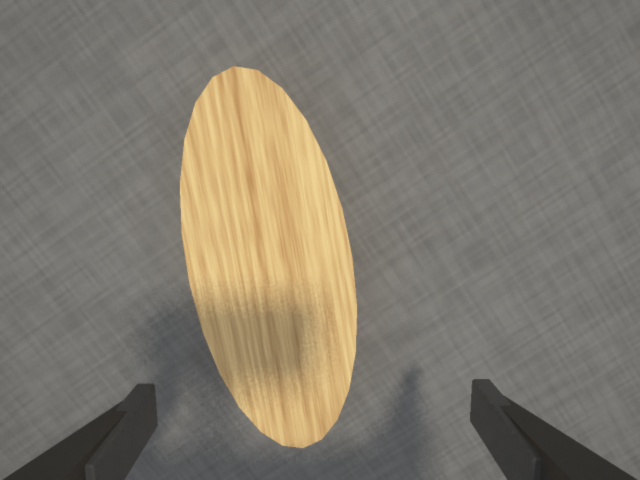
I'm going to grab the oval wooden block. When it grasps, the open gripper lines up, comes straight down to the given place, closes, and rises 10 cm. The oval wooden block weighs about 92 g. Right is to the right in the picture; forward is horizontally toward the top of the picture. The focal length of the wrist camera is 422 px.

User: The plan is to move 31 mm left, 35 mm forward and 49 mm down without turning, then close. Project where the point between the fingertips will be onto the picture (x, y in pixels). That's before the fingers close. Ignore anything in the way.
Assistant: (241, 267)

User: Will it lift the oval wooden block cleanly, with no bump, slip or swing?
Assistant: Yes
